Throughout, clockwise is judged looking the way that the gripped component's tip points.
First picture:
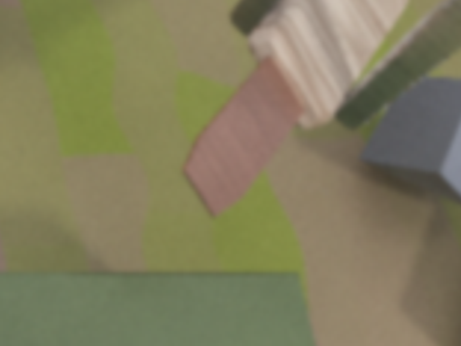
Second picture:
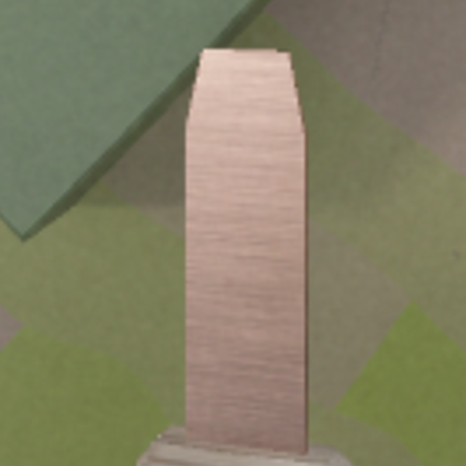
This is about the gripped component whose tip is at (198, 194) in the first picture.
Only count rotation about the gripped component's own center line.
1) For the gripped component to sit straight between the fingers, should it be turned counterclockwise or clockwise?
Clockwise
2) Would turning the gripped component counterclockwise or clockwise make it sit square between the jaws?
Clockwise
